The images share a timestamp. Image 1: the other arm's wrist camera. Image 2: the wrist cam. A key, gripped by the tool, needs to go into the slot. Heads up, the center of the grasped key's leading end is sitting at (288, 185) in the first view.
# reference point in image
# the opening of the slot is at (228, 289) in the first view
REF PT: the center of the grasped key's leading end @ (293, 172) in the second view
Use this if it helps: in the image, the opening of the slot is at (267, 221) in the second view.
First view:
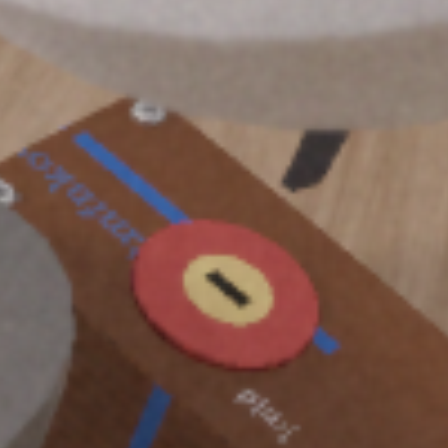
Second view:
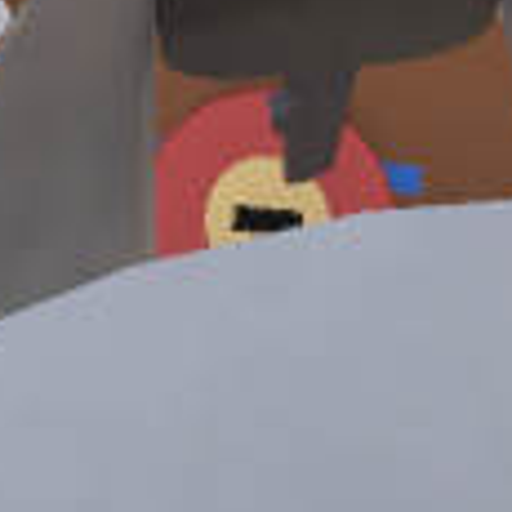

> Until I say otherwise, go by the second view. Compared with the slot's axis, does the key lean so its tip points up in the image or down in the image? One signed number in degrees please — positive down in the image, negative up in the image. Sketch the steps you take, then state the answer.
Tip at (293, 172)
30 mm back along its center line: (321, 32)
If it were straight, that would be at (321, 97)
The difference has a component of 66.1 px up in the image
At about 12.98 px/mm, that's 66.1 / 12.98 = 5.1 mm
Its tail end leans asin(5.1 / 30) = 10° that way, so its tip points down in the image
=> 10
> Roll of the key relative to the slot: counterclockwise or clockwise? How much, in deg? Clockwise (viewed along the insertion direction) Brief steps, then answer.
Across its tip, its midline runs from (282, 173) to (304, 171)
Matched to the slot, that would run from (282, 171) to (304, 173)
So it's rolled about 12° counterclockwise
=> counterclockwise, 12 degrees
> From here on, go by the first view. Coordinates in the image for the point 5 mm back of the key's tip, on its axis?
(306, 155)
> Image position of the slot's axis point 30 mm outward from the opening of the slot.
(303, 128)
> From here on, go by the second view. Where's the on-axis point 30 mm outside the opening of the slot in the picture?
(288, 162)
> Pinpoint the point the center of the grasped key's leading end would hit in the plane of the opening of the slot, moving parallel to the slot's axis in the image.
(279, 211)
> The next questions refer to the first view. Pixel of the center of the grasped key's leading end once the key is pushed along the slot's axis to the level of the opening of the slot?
(239, 290)
